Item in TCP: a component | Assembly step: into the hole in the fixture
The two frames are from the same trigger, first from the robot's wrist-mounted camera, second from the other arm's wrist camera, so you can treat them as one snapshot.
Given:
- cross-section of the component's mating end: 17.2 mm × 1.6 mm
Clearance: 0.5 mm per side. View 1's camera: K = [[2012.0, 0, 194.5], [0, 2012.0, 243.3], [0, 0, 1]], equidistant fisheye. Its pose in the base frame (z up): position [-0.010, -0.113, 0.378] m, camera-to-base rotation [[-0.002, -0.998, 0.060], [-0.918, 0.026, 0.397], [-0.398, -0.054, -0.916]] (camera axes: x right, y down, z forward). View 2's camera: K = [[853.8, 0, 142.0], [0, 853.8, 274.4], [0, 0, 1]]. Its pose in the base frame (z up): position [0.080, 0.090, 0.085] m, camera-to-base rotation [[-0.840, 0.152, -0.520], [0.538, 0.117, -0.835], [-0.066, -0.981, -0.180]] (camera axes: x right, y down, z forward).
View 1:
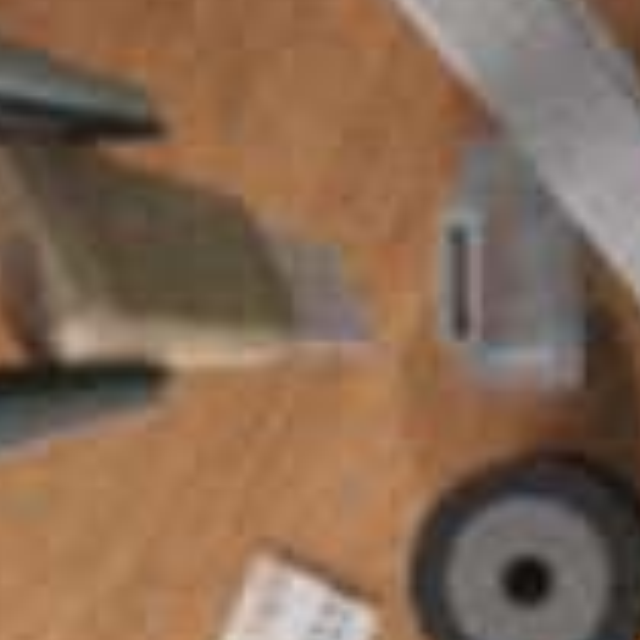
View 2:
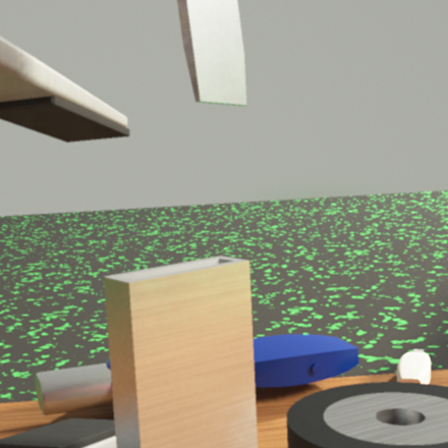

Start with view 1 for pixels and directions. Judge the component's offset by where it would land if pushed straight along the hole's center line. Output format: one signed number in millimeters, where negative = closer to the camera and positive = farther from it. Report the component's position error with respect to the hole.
8.1
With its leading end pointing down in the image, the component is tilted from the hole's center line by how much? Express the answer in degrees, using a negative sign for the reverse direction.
1.0
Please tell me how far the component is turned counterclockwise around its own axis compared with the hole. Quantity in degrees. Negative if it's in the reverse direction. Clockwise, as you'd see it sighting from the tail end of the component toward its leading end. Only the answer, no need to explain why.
26.4
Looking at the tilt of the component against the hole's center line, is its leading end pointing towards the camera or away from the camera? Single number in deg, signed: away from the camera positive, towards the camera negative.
7.6
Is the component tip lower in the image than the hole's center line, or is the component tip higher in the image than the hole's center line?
lower
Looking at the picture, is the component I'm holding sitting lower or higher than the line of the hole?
lower
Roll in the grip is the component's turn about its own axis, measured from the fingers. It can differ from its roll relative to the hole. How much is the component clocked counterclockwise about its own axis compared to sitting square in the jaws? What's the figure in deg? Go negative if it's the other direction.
26.2
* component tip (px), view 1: (358, 298)
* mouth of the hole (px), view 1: (458, 278)
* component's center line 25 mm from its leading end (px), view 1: (324, 293)
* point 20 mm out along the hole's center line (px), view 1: (423, 273)
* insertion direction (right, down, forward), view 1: [0.40, 0.05, 0.92]
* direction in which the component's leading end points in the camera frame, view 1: [0.27, 0.06, 0.96]
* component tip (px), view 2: (222, 103)
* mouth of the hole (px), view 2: (177, 268)
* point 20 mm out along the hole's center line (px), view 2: (170, 143)
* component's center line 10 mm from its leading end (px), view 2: (213, 36)
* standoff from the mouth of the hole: 25.5 mm
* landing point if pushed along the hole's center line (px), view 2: (230, 270)
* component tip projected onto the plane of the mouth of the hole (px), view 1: (408, 303)
